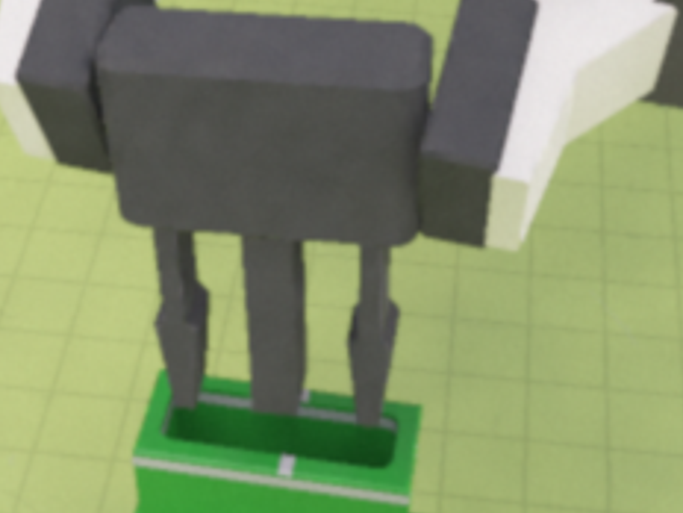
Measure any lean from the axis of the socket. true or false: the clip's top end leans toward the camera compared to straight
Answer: false
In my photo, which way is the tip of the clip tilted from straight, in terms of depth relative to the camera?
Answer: Toward the camera
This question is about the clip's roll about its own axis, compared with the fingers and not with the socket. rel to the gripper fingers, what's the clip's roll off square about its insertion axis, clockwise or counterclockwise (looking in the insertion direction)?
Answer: counterclockwise
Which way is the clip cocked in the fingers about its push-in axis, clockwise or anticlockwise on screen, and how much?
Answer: anticlockwise, 6°
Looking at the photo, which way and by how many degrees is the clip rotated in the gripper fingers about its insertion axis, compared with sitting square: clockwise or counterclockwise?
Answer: counterclockwise, 6°
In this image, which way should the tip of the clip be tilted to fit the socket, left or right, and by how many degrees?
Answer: Left, 2 degrees
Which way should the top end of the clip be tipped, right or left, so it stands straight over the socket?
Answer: It should be tipped right.
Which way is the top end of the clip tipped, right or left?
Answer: It's tipped left.
